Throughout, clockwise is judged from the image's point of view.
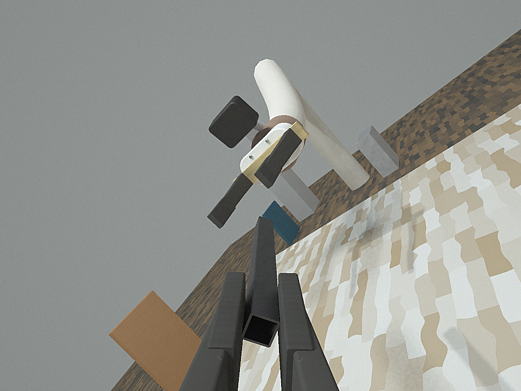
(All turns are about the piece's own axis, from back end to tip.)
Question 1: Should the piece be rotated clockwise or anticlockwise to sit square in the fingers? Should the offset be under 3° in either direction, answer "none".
anticlockwise

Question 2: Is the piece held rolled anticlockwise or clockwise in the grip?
clockwise

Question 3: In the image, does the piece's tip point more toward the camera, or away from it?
away
